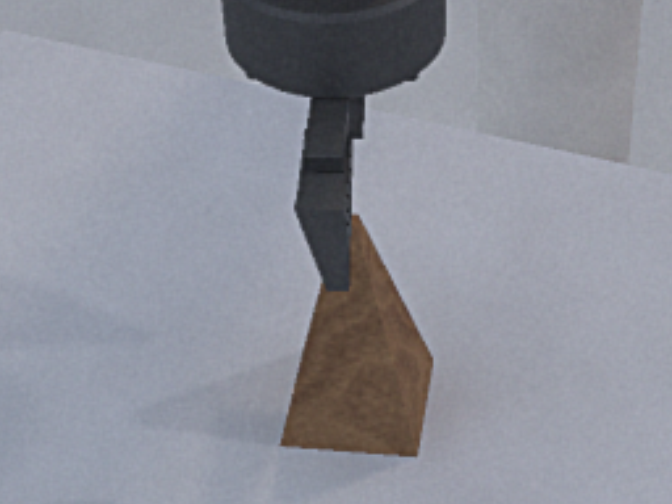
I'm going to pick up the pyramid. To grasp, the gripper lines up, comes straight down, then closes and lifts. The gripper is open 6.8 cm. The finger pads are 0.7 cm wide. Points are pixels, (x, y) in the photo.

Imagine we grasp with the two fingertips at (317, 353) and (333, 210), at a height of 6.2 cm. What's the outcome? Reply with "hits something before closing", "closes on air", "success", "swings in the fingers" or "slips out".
success
